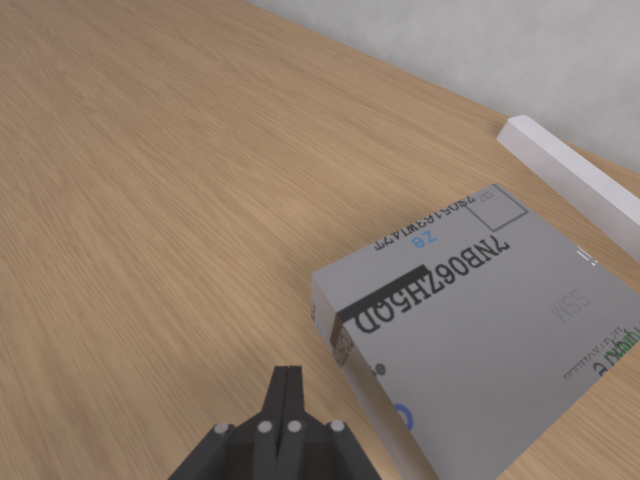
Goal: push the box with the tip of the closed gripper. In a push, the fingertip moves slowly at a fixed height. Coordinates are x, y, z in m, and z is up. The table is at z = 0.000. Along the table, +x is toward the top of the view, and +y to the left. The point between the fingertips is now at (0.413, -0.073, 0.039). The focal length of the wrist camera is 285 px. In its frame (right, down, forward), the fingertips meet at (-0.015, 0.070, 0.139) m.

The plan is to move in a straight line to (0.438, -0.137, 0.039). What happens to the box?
It slides along with almost no turn.

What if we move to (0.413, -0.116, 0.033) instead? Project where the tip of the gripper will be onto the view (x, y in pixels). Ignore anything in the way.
(374, 384)
